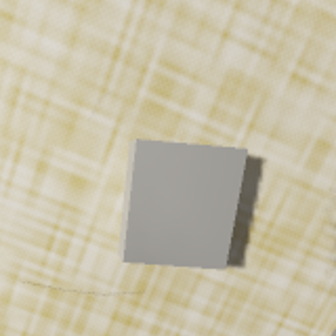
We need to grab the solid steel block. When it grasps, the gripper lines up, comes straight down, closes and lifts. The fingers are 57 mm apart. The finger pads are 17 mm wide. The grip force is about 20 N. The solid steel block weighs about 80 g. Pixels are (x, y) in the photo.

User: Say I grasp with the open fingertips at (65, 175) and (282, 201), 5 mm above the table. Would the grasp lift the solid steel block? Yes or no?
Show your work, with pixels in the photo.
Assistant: Way in: clear.
The fingers overlap it by 8 mm from their tips.
Width at the pads: 26 mm
Once gripped, the pads press on it head-on.
Weight: about 80 g
Center of mass: (177, 205), 4 mm horizontally from the middle of where it's gripped
The pads can hold that.
Answer: Yes
